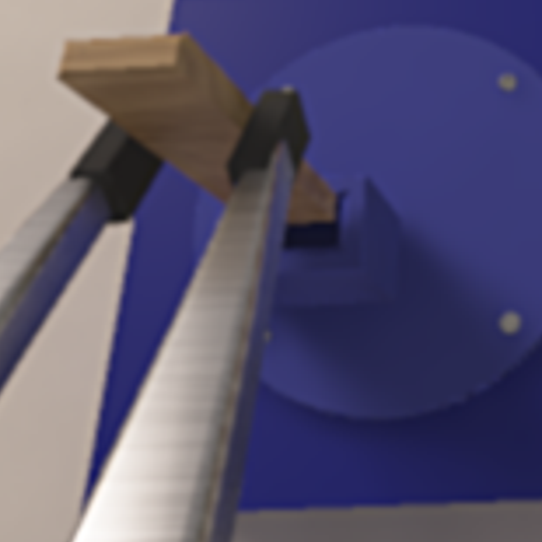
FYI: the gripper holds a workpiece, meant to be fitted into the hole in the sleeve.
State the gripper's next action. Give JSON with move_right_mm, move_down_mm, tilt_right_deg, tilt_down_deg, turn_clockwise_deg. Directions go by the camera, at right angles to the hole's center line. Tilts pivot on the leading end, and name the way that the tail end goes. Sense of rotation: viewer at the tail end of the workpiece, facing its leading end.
{"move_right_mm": -1.9, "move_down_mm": 2.5, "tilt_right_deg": 0, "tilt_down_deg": 0, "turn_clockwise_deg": 0}
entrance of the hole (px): x=288, y=224
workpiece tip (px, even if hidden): x=294, y=209
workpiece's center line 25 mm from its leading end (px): x=251, y=171
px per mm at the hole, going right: 4.6
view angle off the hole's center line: 25°
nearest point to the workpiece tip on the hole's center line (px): x=284, y=220
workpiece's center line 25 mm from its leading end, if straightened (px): x=251, y=171
